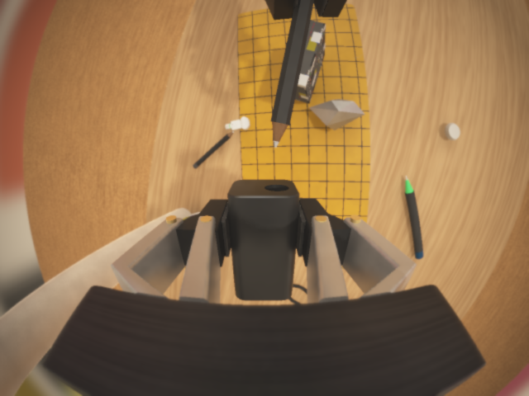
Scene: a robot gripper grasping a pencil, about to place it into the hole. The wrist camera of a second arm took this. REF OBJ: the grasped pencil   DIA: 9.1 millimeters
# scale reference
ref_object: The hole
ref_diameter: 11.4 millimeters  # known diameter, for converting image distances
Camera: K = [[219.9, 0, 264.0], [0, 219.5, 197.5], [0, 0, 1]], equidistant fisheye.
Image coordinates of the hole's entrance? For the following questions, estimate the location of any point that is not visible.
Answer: [276, 187]
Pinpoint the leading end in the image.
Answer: [275, 147]
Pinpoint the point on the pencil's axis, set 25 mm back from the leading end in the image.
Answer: [285, 96]
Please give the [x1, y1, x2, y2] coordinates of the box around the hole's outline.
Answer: [264, 184, 289, 191]
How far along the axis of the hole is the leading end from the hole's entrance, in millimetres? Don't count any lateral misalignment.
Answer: 18 mm
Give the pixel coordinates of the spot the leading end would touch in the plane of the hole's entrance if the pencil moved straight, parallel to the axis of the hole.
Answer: [274, 183]
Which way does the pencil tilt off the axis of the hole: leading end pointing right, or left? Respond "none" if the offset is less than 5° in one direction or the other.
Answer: left
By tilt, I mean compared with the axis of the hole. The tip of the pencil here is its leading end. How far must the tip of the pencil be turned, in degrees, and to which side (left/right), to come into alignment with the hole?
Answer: 11 degrees, right
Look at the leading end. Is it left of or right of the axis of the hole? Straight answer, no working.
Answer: left
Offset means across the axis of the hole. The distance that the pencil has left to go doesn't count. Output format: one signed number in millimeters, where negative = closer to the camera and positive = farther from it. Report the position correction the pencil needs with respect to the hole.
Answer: -7
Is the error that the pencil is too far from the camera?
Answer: Yes
